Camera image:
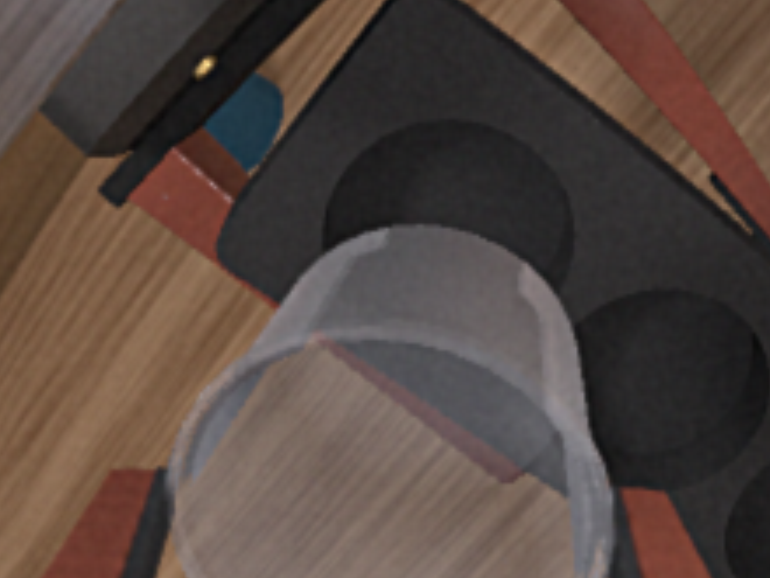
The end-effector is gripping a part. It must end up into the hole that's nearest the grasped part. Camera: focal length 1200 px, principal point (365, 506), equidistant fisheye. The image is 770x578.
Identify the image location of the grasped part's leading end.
(424, 369)

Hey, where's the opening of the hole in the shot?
(448, 240)

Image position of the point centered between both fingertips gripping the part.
(387, 496)

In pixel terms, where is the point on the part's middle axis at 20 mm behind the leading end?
(406, 443)

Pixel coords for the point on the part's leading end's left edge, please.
(275, 366)

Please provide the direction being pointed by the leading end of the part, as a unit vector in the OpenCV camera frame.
[0.15, -0.56, 0.82]

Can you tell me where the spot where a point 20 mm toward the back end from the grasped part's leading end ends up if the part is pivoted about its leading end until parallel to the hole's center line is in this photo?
(425, 444)

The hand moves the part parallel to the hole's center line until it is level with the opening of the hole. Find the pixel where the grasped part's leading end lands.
(423, 217)

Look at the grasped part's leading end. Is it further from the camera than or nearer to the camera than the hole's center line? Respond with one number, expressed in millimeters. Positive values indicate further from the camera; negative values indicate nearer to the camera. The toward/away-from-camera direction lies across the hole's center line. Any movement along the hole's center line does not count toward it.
-4.7

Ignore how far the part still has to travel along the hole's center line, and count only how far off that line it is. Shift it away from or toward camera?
Away

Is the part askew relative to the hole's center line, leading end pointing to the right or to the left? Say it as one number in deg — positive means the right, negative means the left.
7

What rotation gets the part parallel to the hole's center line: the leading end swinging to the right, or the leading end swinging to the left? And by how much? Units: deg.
7° left

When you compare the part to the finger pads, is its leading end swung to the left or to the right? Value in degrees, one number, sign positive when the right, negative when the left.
7
